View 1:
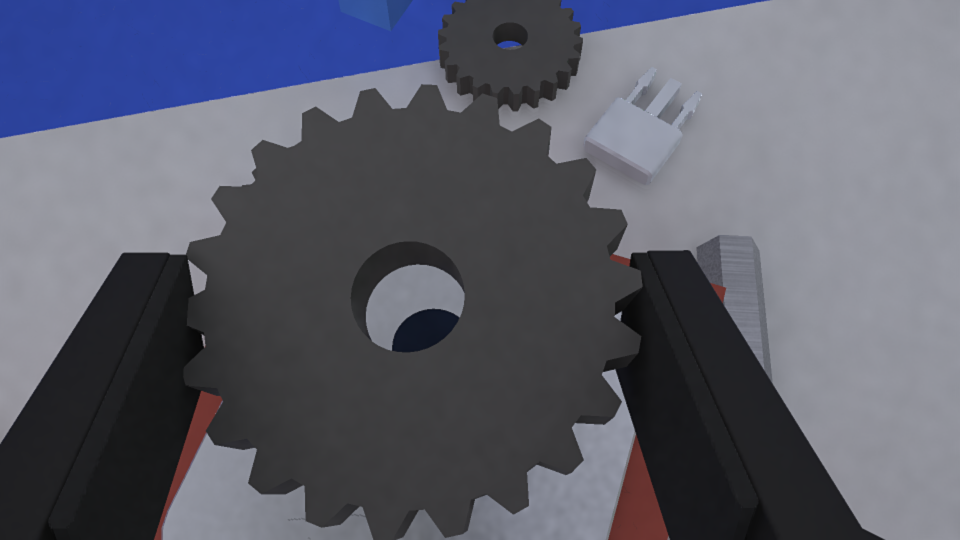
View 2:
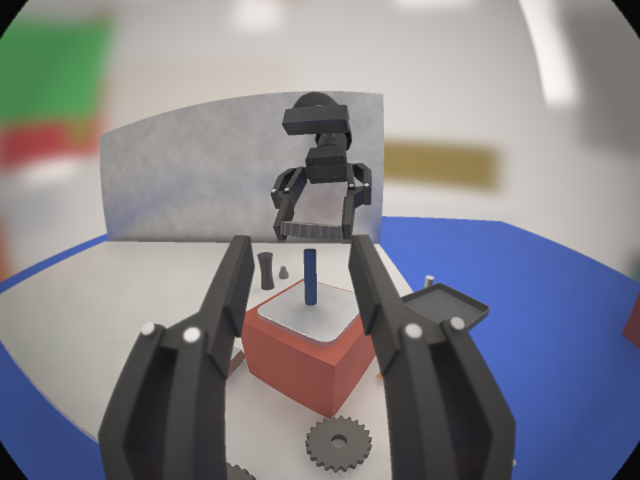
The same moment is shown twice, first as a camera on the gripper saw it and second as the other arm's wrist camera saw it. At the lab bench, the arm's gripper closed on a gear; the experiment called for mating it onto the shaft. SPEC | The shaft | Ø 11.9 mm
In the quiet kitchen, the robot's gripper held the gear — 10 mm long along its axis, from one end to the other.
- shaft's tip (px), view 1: [432, 346]
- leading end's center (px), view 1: [417, 314]
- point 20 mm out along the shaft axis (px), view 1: [424, 288]
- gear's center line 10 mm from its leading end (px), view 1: [407, 296]
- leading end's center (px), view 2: [311, 235]
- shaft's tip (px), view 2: [310, 250]
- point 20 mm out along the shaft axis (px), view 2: [309, 228]
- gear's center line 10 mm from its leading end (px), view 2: [312, 224]
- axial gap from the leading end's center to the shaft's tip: 13.6 mm
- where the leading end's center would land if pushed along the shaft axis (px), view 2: [311, 250]
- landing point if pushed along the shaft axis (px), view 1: [424, 351]
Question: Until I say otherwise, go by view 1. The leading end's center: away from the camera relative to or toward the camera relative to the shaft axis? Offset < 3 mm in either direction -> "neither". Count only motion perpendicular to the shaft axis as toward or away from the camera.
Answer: neither
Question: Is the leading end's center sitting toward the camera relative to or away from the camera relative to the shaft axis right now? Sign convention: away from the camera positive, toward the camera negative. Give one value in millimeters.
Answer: -0.6
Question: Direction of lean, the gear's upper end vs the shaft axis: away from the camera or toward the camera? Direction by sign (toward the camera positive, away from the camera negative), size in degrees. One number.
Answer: 10
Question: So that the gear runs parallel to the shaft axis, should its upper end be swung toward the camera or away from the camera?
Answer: away
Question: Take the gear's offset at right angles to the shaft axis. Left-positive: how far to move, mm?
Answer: -1.4 mm
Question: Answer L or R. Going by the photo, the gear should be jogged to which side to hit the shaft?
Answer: R
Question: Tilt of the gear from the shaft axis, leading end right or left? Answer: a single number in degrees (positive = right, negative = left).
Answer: 4
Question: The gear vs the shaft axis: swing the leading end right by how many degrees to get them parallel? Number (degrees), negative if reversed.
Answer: -4
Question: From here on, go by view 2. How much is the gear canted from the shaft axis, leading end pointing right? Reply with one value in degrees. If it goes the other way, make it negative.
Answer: -5
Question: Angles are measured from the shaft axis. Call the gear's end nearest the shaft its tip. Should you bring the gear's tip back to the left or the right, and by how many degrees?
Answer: The right, 5°
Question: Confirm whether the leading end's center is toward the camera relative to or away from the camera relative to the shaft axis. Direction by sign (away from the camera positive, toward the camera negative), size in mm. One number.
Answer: 0.4
